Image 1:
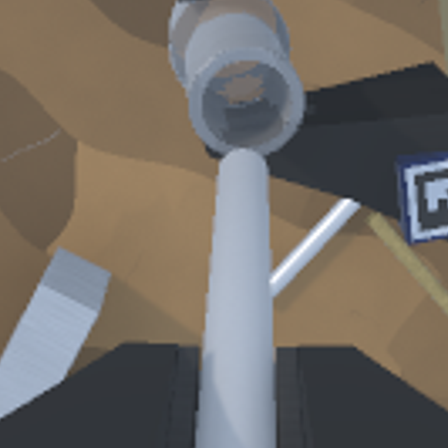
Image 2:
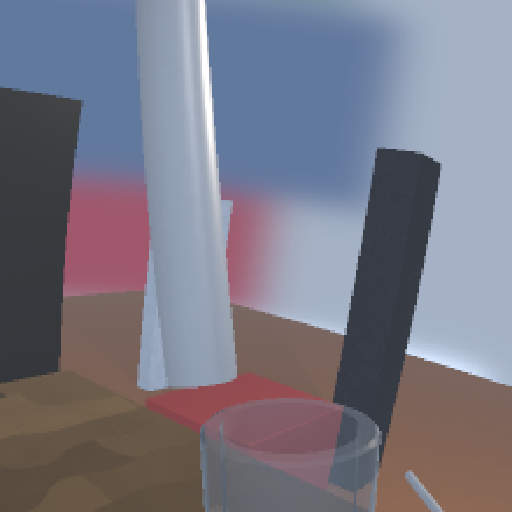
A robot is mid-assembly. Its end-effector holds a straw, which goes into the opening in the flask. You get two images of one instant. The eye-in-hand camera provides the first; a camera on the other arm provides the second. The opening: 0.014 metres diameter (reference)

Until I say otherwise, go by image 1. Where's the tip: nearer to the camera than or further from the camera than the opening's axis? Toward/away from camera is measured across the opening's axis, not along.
further

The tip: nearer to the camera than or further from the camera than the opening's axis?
further

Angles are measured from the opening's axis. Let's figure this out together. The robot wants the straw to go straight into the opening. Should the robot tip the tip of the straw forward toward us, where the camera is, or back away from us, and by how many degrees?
Back away from us, 5 degrees.

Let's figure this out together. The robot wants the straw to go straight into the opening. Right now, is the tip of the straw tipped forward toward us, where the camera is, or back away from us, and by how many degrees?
Forward toward us, 5 degrees.

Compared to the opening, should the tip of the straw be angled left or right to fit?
Left.

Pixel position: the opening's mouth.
x=247, y=104

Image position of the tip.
x=242, y=170

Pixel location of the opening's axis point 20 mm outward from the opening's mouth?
x=259, y=146

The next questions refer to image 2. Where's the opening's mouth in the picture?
x=290, y=425

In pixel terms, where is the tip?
x=202, y=379

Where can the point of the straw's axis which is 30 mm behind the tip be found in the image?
x=175, y=93

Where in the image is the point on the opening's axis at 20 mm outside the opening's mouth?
x=290, y=220

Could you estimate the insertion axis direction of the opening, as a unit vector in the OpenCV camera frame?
[0.00, 0.95, 0.31]

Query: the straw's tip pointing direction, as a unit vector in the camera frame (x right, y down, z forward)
[0.09, 0.97, 0.21]

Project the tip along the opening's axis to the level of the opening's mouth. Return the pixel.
x=203, y=416

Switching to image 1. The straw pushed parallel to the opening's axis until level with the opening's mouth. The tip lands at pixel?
x=241, y=161

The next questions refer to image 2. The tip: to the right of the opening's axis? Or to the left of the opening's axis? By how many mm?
left, 8.8 mm

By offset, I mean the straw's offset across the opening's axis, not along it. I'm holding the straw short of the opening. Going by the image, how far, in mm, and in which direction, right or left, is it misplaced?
8.8 mm, left
